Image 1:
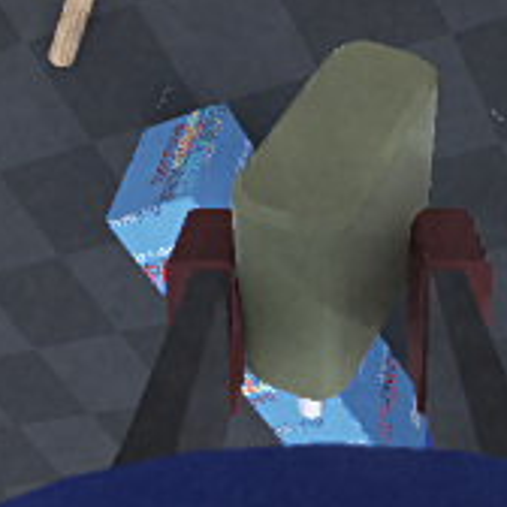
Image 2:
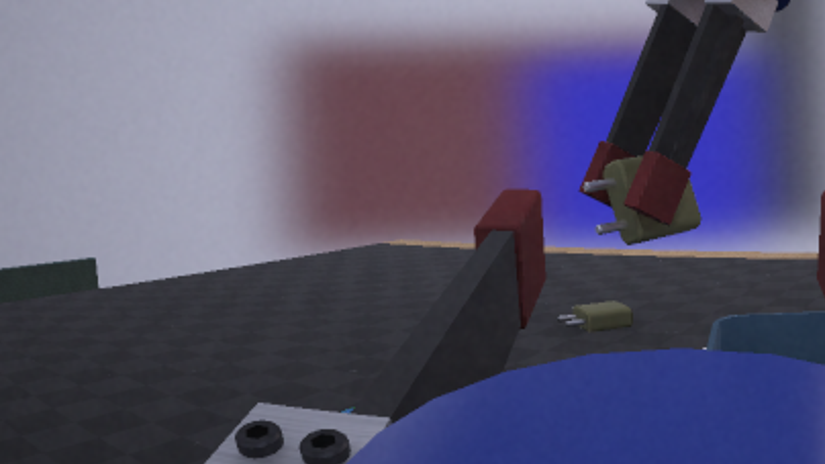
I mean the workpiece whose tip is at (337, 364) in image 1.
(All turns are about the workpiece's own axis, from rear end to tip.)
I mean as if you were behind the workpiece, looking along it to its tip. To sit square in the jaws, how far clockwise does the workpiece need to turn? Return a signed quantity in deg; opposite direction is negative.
-25
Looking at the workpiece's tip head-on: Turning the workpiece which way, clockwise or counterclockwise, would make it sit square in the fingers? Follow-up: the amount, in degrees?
25° clockwise
